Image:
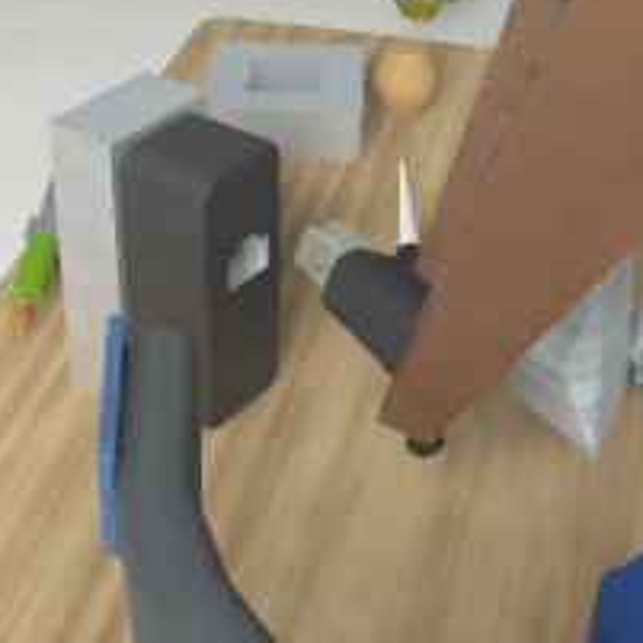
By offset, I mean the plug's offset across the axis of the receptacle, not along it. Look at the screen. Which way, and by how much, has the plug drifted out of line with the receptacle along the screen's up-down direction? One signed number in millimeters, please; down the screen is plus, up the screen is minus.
-8.3 mm
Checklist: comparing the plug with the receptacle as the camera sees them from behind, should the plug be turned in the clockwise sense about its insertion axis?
No
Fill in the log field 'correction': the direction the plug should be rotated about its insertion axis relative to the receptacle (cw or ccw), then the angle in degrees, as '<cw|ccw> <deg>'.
ccw 28
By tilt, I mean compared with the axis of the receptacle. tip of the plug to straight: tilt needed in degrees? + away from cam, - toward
-26°
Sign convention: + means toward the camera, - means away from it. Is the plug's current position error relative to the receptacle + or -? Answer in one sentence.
The error is +.
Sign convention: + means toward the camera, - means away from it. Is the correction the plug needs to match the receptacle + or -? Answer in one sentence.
The correction is -.
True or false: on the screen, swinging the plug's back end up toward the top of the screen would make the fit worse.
False
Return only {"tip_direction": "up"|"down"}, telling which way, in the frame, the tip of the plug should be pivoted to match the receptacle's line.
{"tip_direction": "down"}
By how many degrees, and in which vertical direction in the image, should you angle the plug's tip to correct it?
13° down
